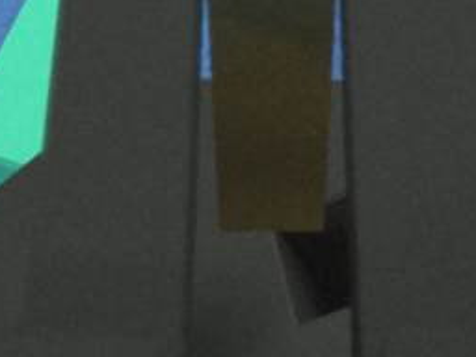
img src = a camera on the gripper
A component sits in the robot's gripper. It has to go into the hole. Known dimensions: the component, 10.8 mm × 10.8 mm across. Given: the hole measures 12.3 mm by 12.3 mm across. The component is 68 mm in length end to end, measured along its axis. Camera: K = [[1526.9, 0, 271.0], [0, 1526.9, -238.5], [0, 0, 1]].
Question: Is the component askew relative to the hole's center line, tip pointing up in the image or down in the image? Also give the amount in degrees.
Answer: Down, 4°
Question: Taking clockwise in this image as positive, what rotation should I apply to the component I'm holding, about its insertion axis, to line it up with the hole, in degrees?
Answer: -13°
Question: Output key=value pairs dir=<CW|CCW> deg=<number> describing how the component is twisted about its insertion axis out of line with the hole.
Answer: dir=CW deg=13
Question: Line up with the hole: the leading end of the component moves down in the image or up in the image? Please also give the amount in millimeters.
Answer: Down, 1.5 mm
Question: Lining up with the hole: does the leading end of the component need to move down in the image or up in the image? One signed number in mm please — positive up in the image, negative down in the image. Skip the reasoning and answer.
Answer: -1.5
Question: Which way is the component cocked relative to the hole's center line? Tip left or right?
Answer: Left
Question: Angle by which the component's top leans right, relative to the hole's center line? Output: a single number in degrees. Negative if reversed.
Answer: 16
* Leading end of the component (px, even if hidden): x=271, y=186
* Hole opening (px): x=333, y=253
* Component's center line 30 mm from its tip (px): x=271, y=31
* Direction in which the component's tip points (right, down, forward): [0.00, 0.68, 0.73]
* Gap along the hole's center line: 16.4 mm
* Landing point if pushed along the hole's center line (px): x=311, y=242
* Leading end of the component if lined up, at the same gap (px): x=295, y=197
